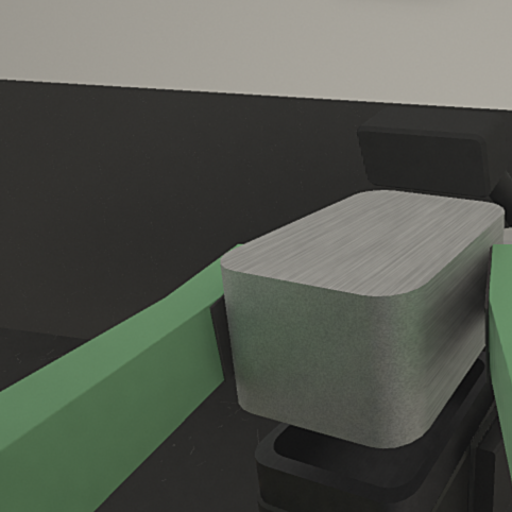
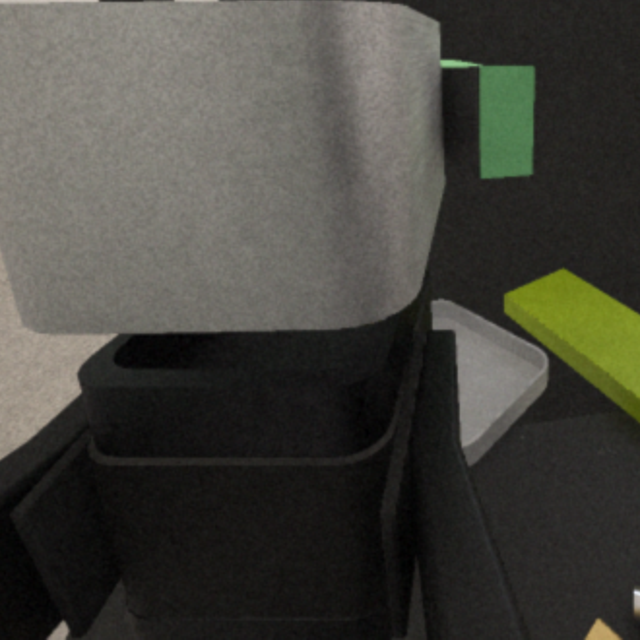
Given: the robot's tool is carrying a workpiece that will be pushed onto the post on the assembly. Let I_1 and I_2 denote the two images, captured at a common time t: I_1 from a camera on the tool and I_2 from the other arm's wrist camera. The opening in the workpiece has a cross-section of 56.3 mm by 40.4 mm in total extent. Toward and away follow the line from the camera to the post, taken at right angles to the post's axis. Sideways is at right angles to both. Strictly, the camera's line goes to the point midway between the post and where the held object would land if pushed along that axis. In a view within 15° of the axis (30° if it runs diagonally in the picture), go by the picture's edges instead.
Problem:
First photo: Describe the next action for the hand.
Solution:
Shift the workpiece 4 mm to the near side. Then guide it straight on.
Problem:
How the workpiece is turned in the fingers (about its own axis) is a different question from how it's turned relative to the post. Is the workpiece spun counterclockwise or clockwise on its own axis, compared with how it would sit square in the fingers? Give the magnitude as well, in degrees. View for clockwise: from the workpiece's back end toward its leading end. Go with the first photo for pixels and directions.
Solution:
Clockwise, 18°
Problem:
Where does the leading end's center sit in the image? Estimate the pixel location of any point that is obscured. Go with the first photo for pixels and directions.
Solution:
(387, 350)
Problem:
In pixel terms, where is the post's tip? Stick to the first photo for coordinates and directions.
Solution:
(391, 399)
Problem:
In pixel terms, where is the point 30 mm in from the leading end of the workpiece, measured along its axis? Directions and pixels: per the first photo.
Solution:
(382, 236)
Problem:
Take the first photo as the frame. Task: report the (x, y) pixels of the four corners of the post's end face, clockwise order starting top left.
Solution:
(241, 458), (382, 330), (502, 355), (405, 510)
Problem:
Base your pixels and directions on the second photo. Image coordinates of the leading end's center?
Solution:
(299, 225)
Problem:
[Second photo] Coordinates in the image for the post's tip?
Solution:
(299, 279)
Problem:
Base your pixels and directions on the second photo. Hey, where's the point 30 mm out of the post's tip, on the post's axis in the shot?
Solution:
(280, 106)
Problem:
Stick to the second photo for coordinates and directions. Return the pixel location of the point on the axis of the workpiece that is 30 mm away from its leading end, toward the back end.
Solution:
(276, 31)
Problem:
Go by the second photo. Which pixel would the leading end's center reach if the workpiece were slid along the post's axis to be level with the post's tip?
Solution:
(306, 288)
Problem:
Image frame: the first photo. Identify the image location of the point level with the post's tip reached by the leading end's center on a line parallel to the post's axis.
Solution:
(389, 389)
